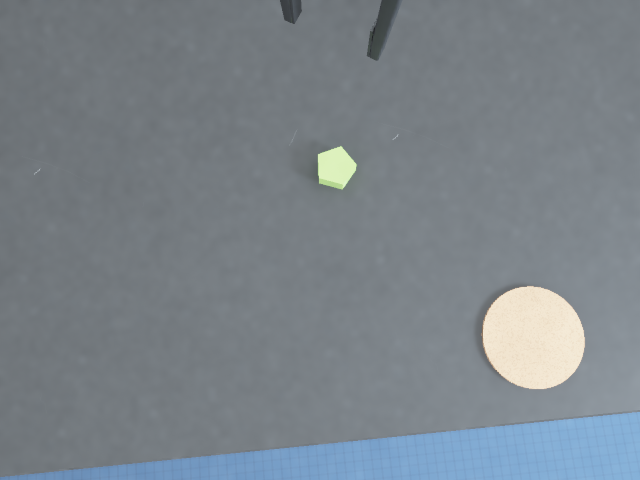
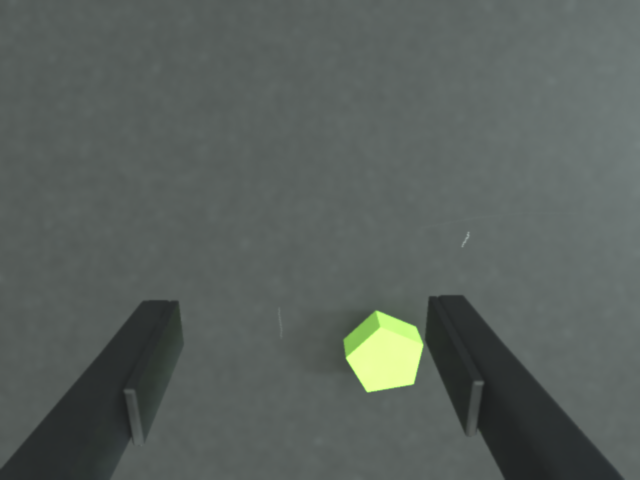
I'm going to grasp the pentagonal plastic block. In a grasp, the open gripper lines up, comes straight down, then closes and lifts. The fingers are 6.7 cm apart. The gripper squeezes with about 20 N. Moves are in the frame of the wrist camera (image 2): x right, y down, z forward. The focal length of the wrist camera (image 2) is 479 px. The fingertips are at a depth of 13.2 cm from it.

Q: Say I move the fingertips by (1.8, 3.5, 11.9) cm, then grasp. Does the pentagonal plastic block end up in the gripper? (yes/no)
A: no

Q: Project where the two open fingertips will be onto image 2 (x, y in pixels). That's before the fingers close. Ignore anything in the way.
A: (281, 350) and (409, 348)

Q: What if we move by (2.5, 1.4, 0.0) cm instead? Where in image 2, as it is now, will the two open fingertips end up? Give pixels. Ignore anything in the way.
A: (275, 373) and (518, 368)

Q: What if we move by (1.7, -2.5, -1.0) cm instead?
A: (237, 229) and (500, 226)

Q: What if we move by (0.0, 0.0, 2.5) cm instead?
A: (204, 309) and (409, 305)

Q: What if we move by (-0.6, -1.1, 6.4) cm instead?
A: (212, 268) and (376, 266)

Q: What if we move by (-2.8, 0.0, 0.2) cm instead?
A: (81, 321) and (324, 317)

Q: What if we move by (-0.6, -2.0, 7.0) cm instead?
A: (215, 244) and (374, 242)

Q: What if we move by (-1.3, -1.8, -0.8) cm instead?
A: (119, 256) and (381, 252)

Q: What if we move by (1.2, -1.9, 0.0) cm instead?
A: (224, 253) and (468, 250)
